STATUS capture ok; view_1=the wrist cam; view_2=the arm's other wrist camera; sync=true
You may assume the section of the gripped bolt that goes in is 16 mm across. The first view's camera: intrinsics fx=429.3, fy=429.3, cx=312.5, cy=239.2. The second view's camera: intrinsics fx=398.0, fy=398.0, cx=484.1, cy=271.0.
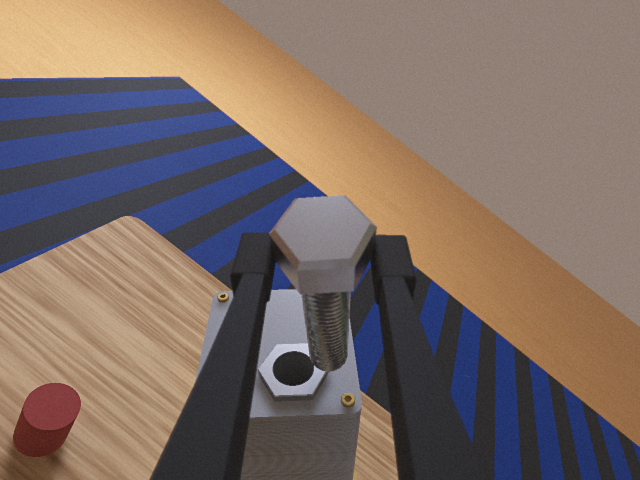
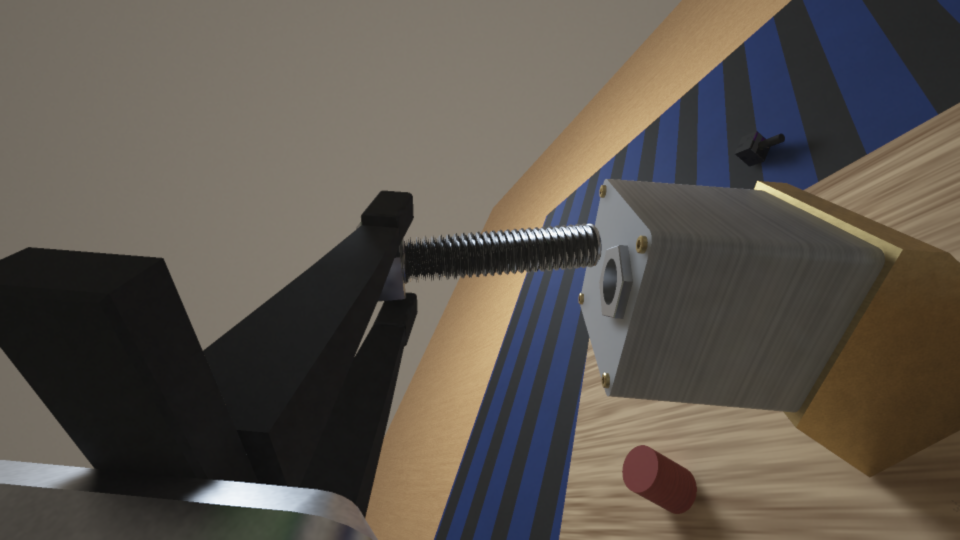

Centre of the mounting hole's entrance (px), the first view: [293, 367]
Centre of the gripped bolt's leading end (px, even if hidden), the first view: [328, 354]
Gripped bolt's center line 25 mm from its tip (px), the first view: [327, 325]
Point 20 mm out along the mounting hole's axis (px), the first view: [292, 336]
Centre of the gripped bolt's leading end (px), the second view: [592, 245]
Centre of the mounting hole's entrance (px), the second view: [609, 281]
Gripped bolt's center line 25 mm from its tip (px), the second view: [525, 250]
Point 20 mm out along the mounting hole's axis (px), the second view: [556, 277]
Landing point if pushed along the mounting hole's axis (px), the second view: [618, 247]
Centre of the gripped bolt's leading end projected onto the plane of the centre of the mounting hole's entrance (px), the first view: [328, 368]
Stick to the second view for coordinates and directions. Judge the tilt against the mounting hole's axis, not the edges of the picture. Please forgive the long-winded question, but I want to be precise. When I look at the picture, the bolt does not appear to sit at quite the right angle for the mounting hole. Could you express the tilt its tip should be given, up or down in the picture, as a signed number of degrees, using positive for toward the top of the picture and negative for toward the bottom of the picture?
-9°
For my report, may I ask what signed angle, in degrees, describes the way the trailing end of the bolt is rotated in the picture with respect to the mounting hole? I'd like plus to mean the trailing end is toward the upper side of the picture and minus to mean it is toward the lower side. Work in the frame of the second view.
-9°
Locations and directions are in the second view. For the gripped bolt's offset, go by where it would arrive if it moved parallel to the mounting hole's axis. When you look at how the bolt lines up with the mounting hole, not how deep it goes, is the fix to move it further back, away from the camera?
Yes
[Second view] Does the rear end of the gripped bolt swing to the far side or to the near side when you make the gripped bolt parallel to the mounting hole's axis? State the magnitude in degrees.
12° to the far side
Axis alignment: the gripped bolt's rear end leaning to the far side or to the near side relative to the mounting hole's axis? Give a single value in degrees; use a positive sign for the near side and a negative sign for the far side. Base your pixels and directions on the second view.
12
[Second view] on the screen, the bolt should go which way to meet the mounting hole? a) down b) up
a
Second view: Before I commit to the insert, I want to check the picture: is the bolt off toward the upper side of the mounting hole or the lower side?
It's off toward the upper side in the picture.
